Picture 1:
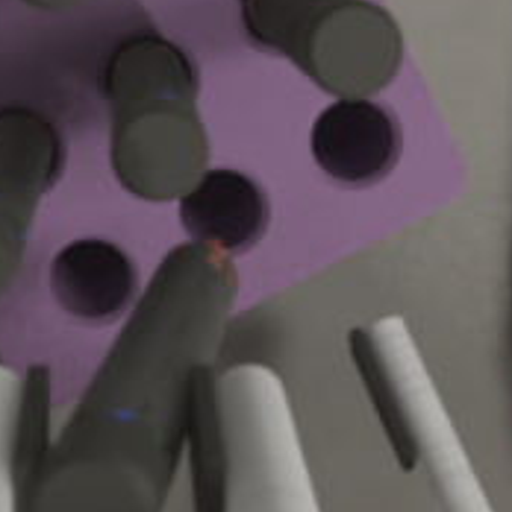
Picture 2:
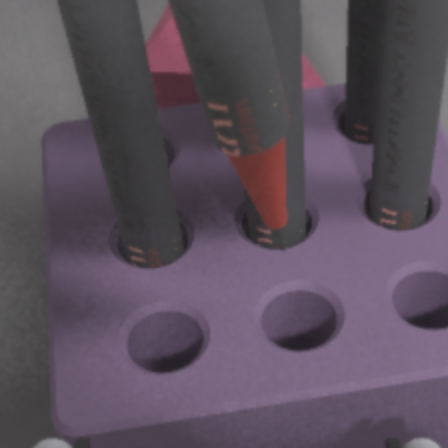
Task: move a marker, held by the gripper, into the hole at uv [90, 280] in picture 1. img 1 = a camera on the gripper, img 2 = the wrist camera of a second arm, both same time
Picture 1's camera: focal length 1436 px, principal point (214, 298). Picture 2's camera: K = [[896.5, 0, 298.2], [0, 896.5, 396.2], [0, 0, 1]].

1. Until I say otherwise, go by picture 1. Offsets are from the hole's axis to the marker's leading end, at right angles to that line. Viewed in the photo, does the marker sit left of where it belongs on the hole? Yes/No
No
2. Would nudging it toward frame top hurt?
Yes
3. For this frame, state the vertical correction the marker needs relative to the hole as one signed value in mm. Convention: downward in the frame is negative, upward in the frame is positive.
-11.1 mm
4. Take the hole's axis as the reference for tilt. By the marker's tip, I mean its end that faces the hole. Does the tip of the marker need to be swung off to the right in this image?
No.
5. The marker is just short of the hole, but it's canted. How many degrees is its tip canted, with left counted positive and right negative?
-9°
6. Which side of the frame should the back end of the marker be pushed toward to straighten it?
Right
